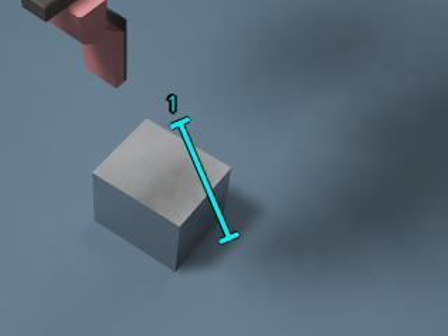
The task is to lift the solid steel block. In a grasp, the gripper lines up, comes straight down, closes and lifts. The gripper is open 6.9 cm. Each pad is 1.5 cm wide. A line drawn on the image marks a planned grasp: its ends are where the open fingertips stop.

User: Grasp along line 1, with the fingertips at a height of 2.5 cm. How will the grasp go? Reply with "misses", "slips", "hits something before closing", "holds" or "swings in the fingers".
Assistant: slips
